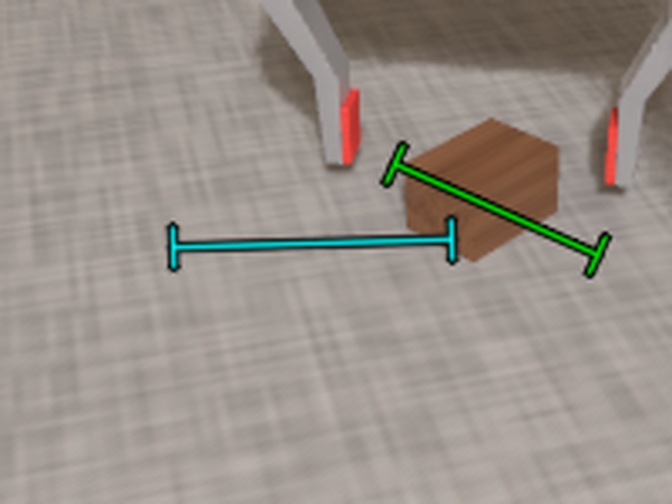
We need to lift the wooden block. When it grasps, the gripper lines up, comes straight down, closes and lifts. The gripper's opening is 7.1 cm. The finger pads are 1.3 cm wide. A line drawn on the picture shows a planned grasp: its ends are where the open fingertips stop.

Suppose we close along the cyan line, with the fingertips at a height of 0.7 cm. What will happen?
A finger hits the wooden block on the way in.
